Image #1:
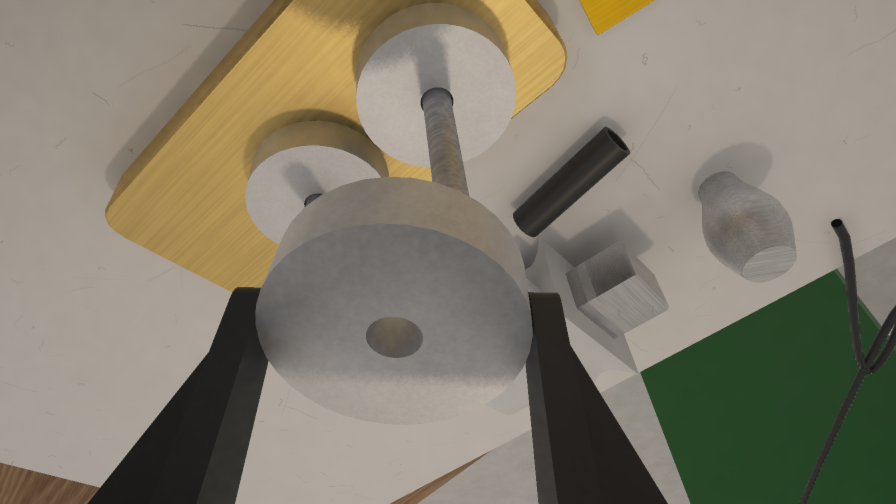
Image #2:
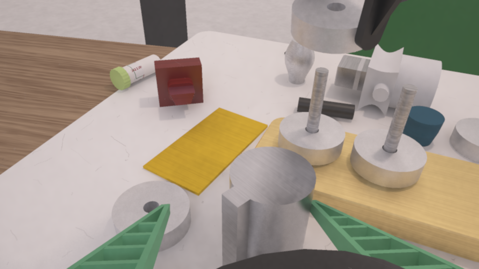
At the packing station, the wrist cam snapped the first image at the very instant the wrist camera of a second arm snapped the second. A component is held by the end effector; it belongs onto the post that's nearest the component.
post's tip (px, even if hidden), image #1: [453, 205]
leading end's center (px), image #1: [401, 284]
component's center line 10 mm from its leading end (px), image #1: [396, 323]
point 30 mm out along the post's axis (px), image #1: [469, 308]
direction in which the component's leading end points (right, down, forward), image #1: [0.02, -0.60, 0.80]
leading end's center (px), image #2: [332, 31]
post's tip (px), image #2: [322, 70]
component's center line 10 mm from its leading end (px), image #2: [335, 13]
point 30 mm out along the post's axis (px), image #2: [330, 21]
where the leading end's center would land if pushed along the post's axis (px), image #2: [324, 81]
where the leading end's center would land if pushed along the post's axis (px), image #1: [395, 182]
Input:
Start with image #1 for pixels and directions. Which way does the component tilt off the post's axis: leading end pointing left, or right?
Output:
right
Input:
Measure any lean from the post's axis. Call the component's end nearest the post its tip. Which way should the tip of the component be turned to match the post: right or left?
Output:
Left
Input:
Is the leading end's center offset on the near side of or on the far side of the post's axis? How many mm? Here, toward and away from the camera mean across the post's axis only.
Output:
near side, 8.0 mm
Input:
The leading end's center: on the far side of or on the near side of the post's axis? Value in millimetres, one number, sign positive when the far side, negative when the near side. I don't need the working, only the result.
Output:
-8.0
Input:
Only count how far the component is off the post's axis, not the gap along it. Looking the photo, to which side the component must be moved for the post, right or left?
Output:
Right
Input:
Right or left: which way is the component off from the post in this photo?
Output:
It's off to the left.
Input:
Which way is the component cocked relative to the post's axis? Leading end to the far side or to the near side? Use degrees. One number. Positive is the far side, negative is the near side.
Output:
8
